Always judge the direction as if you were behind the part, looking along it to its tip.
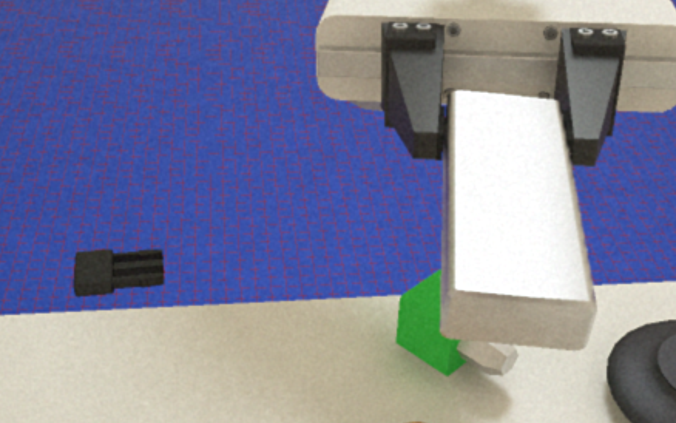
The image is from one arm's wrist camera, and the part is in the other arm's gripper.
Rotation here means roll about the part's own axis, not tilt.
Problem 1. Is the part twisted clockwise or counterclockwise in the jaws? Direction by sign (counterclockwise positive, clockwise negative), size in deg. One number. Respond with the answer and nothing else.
4
